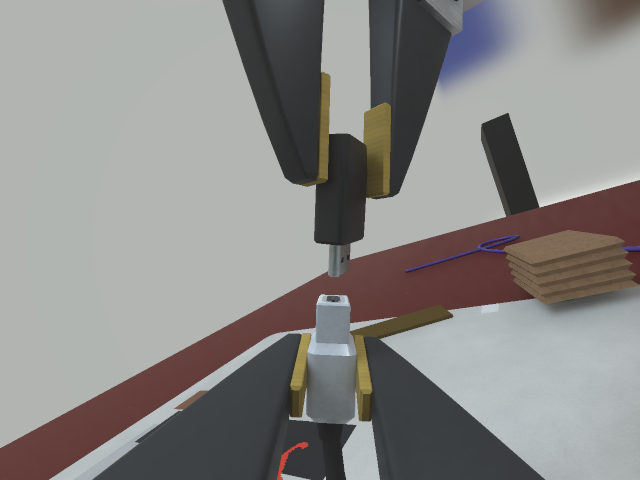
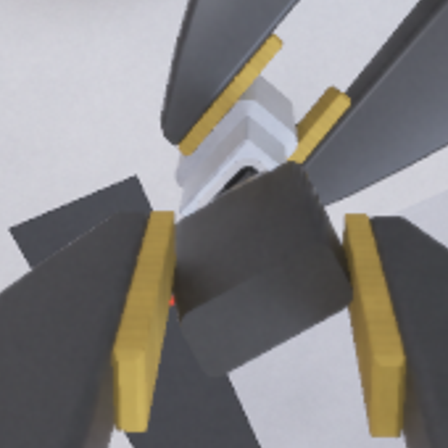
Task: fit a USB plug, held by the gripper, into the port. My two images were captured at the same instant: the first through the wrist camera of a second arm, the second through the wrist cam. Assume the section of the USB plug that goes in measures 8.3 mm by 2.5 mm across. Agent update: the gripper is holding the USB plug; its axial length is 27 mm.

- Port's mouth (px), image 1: [333, 298]
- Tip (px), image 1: [339, 273]
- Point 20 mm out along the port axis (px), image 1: [335, 210]
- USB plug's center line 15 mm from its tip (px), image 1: [342, 202]
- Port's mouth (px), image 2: [232, 194]
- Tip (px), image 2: [243, 192]
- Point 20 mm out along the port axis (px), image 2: [225, 291]
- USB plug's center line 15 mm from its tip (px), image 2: [254, 246]
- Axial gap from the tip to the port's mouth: 6.0 mm
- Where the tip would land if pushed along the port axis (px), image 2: [244, 169]
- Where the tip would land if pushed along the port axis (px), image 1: [338, 301]
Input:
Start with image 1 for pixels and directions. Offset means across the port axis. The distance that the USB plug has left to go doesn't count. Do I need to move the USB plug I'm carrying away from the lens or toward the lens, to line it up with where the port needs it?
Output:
I need to move it away from the lens.
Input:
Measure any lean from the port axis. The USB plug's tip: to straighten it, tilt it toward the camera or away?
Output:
Toward, by 9°.
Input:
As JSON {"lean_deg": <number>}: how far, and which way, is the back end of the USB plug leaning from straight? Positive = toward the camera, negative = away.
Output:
{"lean_deg": 9}
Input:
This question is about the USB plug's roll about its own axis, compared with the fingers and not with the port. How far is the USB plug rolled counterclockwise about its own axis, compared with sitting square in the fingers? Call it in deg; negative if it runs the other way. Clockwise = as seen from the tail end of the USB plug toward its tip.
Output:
28
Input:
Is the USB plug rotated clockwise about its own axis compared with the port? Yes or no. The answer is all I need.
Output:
Yes
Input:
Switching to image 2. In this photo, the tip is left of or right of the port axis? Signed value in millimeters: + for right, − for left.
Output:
1.2
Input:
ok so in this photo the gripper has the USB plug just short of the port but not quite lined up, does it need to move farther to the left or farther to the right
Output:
farther to the left
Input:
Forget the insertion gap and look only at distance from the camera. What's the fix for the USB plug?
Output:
Move it away from the camera.
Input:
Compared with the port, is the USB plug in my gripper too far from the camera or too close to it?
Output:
It's too close to the camera.
